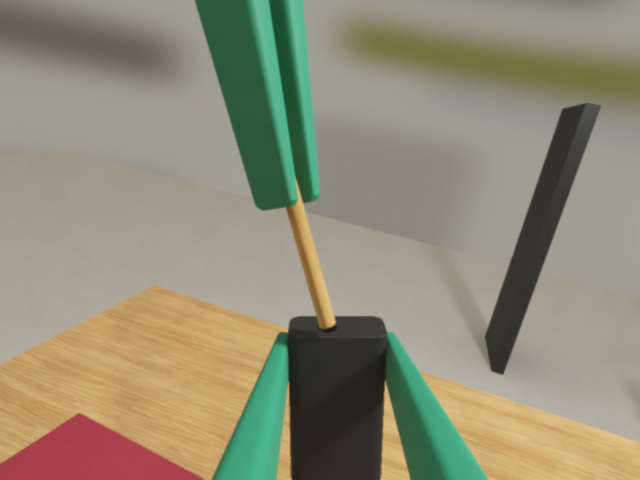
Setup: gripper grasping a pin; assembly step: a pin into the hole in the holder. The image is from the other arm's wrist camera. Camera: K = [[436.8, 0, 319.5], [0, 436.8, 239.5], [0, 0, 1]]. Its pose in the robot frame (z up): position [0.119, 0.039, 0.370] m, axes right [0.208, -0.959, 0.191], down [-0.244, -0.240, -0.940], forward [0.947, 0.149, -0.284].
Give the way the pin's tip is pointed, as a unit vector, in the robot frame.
[-0.05, -0.46, -0.89]
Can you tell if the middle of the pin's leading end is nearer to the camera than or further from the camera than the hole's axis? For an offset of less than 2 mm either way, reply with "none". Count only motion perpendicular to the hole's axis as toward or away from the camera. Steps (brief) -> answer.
Tip at (327, 326), hole at (326, 327)
Gap along the axis ≈ 4.1 mm
Pushed straight in, it lands at (327, 336)
Its miss has a component of 9.4 px nearer to the camera
Scale that way ≈ 1.29 px/mm
Offset = 9.4 / 1.29 = 7.3 mm
Answer: Nearer
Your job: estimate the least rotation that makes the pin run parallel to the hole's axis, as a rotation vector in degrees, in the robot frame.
[16, -3, 1]
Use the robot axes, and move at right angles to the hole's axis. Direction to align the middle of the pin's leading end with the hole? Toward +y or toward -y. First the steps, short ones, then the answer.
Move to the right ≈ -0.5 mm, along [0.19, -0.96, 0.19]
Move further from the camera ≈ 7.3 mm, along [0.98, 0.19, -0.04]
y: -0.5 × -0.96 + 7.3 × 0.19 = 1.9 mm
Answer: +y
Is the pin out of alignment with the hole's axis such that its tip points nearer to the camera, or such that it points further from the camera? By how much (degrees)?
Nearer, 6 deg
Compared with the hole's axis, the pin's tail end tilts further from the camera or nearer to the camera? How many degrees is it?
Further, 6 deg
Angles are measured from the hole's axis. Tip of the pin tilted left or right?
Right
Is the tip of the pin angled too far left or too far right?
Too far right
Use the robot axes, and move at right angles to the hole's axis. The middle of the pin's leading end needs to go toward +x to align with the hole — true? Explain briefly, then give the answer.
Move to the right ≈ -0.5 mm, along [0.19, -0.96, 0.19]
Move further from the camera ≈ 7.3 mm, along [0.98, 0.19, -0.04]
x: -0.5 × 0.19 + 7.3 × 0.98 = 7.1 mm
Answer: Yes
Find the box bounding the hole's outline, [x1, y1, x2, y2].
[315, 323, 336, 332]
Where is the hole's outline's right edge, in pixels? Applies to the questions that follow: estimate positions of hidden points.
(336, 327)
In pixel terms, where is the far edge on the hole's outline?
(326, 322)
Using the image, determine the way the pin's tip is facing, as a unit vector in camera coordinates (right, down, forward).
[0.26, 0.96, 0.14]
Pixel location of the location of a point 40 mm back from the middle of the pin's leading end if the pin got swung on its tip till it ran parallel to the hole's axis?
(328, 210)
